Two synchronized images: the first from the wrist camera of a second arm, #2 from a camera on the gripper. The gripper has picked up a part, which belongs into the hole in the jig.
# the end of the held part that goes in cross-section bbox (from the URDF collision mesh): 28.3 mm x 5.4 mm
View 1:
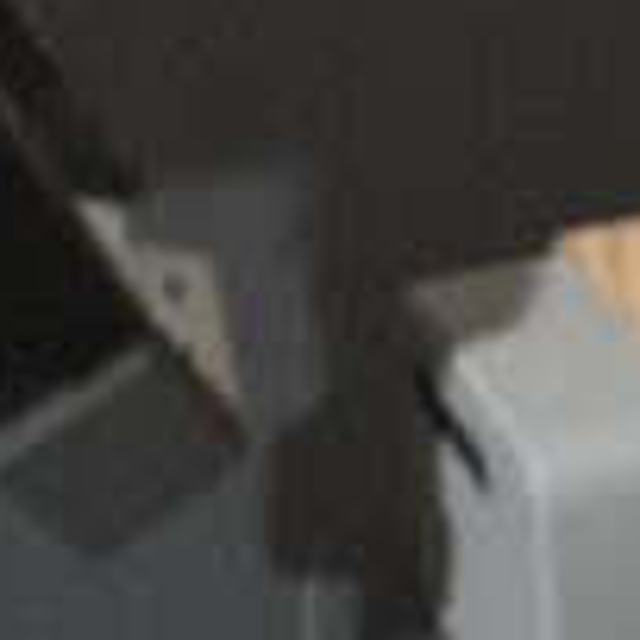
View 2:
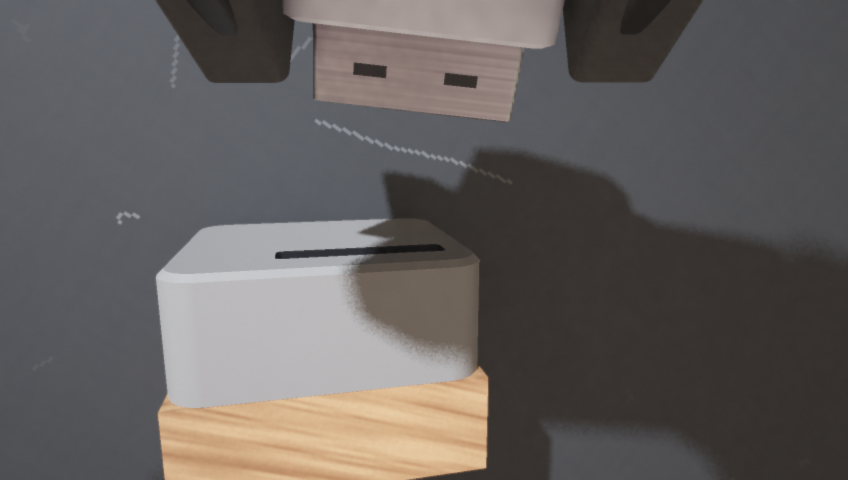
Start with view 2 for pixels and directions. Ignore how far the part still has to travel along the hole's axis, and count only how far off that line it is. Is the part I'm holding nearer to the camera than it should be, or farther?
It's nearer than it should be.
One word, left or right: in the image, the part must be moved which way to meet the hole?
left
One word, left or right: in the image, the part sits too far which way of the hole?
right
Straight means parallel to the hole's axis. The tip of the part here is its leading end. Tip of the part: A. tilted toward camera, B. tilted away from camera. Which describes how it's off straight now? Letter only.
B
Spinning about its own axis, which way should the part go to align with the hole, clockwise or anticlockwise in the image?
It should go anticlockwise.
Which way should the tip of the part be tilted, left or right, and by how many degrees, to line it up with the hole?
Right, 4 degrees
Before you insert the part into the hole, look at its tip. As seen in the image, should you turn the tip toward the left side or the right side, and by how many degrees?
The right side, 4 degrees
